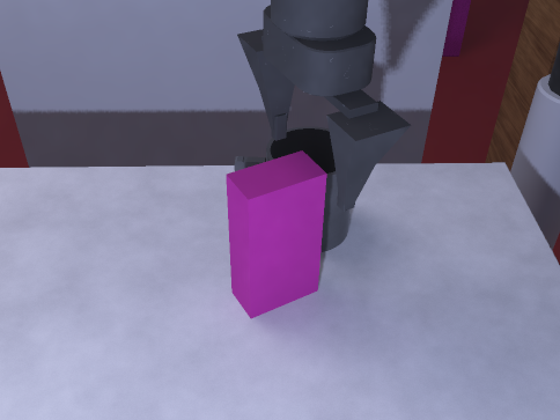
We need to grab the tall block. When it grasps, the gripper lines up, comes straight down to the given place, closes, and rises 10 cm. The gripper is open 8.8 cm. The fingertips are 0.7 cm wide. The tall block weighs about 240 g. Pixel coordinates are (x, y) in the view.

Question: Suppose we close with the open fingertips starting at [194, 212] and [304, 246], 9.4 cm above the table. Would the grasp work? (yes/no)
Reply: no
